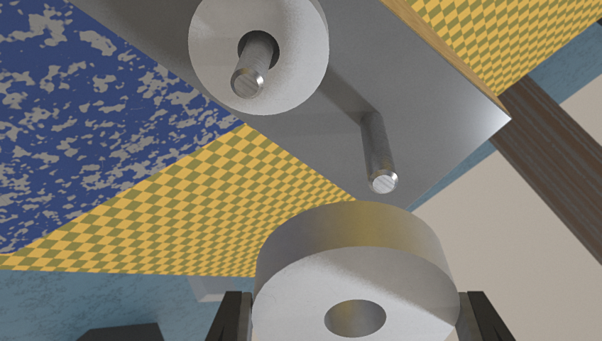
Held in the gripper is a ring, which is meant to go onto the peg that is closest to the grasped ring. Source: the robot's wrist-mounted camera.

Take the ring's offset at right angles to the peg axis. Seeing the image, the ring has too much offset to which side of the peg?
The left
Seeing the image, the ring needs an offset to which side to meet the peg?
The right
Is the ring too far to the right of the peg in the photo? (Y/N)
N
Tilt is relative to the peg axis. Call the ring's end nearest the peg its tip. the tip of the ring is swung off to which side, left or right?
left
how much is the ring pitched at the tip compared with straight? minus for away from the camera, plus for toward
+4°
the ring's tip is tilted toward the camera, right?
yes
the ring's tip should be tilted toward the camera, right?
no
